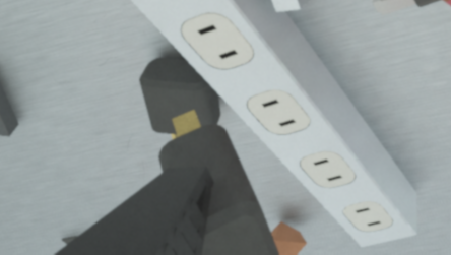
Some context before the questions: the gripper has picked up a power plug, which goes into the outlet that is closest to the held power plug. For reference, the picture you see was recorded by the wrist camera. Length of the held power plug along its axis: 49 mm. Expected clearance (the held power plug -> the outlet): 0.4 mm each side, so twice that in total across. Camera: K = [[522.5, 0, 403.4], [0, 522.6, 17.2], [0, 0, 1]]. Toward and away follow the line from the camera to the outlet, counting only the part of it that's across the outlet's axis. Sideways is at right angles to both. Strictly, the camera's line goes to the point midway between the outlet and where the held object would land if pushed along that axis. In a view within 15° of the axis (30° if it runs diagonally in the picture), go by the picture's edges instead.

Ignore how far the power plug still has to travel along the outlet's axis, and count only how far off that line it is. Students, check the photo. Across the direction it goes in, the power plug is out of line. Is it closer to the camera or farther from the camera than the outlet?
Closer

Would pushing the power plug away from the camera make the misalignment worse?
No

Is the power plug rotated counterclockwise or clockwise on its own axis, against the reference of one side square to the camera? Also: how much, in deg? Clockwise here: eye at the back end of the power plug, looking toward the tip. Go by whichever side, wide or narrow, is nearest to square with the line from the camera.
3 degrees counterclockwise

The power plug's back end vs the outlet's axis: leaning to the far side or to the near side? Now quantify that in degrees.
22 degrees to the near side

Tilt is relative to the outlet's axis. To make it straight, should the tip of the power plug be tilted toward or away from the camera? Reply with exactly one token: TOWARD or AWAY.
TOWARD

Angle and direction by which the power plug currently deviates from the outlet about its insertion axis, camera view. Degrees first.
20° clockwise

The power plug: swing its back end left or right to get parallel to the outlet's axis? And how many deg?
24 degrees left

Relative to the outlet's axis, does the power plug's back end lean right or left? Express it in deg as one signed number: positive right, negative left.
24
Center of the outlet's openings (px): (217, 42)
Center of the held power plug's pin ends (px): (190, 131)
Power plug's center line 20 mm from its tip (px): (206, 175)
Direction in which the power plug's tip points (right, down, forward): [-0.52, -0.43, 0.74]
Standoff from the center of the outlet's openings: 42.3 mm
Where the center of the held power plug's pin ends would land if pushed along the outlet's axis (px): (229, 38)
